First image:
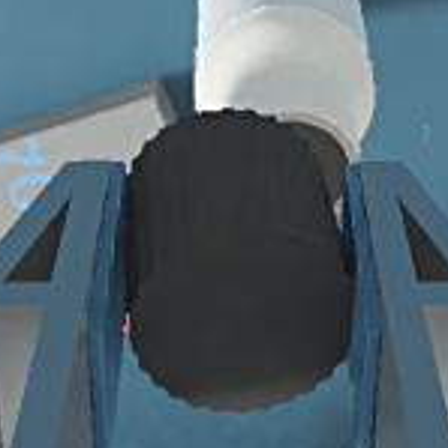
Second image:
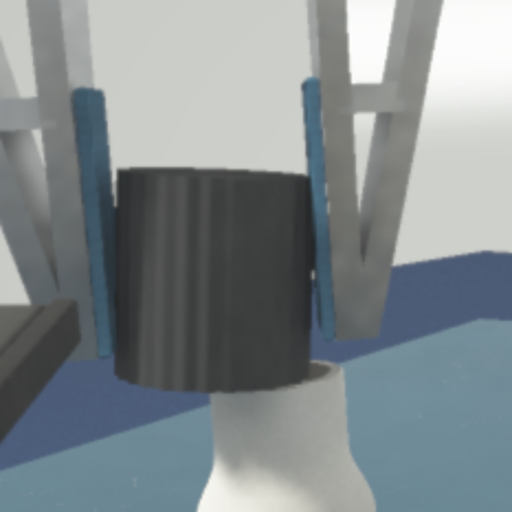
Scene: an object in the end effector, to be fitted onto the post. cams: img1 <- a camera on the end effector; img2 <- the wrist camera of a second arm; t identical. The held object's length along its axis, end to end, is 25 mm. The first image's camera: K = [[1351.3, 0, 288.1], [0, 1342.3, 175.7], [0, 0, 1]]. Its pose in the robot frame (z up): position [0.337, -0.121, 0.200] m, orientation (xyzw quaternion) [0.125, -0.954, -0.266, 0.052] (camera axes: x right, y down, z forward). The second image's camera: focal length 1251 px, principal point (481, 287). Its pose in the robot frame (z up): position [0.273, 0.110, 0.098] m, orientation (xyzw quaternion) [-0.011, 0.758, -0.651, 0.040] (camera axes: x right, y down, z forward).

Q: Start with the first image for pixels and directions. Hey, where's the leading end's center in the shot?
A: (224, 195)
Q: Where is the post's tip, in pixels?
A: (290, 172)
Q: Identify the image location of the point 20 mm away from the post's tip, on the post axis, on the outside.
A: (296, 271)
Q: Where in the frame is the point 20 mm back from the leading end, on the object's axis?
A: (241, 297)
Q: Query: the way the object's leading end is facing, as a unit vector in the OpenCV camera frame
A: [-0.13, -0.52, 0.85]
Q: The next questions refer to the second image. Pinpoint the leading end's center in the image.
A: (213, 372)
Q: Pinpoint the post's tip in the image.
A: (276, 373)
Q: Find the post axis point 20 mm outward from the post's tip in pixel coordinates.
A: (265, 216)
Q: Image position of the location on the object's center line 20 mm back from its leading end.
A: (216, 211)
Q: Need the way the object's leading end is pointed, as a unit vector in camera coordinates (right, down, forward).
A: [-0.05, 0.99, 0.13]
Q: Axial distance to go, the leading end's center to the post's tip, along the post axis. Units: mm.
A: 1.3 mm
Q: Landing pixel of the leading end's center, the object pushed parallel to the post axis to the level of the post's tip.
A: (214, 382)
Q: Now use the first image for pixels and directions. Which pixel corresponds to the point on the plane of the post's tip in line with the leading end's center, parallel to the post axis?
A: (224, 190)
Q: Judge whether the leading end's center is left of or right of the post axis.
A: Left
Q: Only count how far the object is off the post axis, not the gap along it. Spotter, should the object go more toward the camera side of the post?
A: Yes
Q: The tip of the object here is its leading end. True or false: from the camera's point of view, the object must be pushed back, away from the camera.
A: False
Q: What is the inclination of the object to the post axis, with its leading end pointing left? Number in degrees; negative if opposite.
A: 6
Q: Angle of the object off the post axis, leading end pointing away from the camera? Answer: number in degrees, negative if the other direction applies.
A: 0
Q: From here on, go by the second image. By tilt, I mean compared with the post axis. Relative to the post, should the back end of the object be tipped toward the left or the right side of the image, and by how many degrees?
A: Toward the left side, 6 degrees
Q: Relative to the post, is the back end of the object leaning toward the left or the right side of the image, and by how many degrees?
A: Toward the right side, 6 degrees
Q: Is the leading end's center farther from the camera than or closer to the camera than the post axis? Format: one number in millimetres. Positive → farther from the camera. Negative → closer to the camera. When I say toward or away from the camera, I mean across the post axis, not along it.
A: -2.3
